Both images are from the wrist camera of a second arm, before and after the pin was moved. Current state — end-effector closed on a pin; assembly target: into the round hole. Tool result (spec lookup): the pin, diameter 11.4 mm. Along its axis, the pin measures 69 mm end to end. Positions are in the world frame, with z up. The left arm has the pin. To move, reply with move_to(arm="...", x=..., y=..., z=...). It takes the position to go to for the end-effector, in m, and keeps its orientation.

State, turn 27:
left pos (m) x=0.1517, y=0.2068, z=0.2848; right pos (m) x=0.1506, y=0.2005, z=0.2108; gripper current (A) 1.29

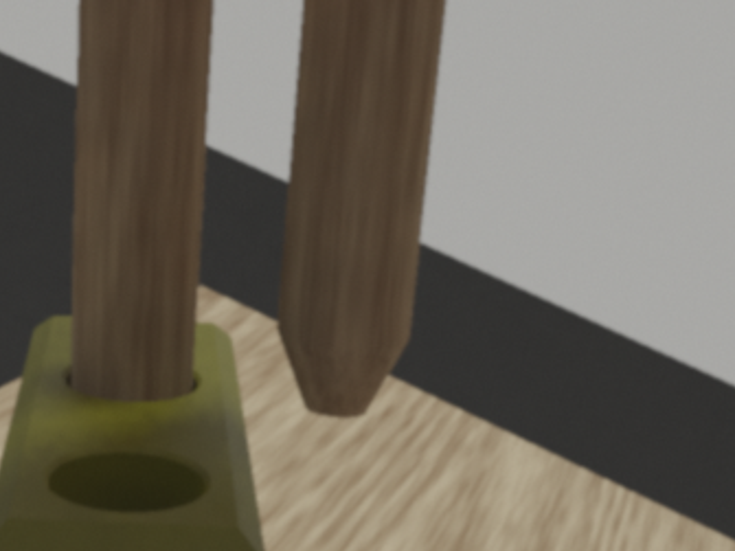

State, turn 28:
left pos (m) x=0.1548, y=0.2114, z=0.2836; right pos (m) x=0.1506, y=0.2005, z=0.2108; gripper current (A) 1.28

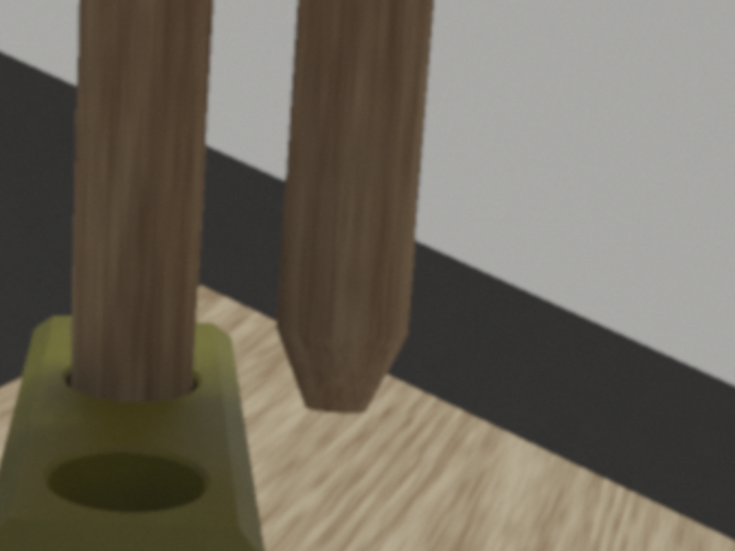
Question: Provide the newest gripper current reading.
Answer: 1.28 A
